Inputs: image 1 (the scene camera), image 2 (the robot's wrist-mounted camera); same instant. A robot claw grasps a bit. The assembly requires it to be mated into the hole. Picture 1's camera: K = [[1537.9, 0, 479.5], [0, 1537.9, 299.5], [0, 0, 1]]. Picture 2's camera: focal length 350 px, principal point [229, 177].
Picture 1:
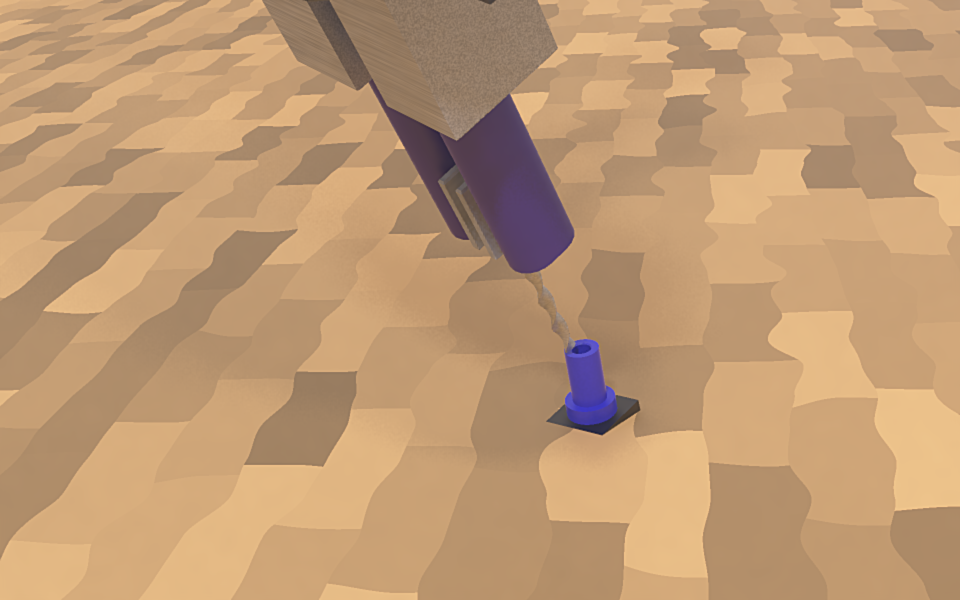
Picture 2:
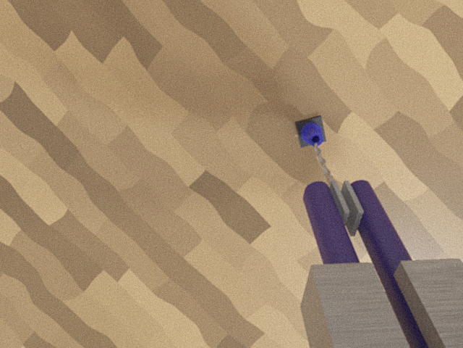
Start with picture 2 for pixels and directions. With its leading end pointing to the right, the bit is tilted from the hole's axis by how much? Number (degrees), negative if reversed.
-7

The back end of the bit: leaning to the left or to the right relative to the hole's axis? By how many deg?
7° right

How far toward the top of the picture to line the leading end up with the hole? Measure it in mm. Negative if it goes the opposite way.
3.2

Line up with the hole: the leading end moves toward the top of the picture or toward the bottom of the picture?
up

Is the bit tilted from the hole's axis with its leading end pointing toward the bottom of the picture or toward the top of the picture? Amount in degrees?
19° up

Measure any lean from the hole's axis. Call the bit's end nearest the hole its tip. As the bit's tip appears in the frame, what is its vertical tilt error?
Tip tilted up

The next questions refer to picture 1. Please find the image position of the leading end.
[569, 347]

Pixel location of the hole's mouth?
[581, 348]

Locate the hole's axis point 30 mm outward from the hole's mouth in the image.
[562, 239]

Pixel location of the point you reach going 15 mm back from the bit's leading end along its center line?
[549, 307]

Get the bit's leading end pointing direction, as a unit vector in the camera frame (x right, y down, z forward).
[0.36, 0.65, 0.67]

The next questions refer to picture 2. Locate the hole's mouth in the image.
[315, 139]

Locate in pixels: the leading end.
[315, 145]

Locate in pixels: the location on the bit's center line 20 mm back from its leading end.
[324, 166]

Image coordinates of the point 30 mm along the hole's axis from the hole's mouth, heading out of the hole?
[325, 154]

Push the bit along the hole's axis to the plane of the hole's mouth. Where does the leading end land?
[315, 144]

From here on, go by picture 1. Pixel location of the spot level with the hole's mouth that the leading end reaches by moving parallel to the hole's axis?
[571, 353]
